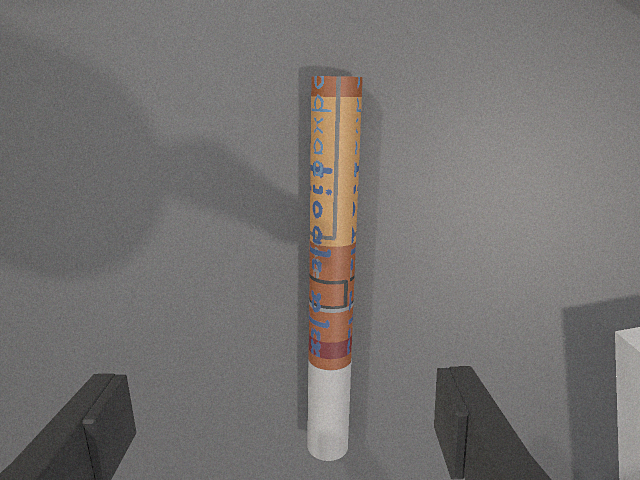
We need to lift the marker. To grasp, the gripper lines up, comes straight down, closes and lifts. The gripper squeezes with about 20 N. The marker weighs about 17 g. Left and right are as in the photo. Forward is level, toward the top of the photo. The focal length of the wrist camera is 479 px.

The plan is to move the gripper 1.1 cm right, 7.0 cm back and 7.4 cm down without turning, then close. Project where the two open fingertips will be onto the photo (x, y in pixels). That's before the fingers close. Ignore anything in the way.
[249, 436] and [408, 433]

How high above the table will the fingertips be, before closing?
0.6 cm

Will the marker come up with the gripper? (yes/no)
yes

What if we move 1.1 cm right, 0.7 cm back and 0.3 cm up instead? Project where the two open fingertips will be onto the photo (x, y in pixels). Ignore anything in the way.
[183, 437] and [487, 431]

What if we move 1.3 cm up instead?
[105, 446] and [448, 439]

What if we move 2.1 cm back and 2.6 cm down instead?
[177, 409] and [408, 404]

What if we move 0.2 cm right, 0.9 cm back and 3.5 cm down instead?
[190, 353] and [413, 348]

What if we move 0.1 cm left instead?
[129, 403] and [431, 397]
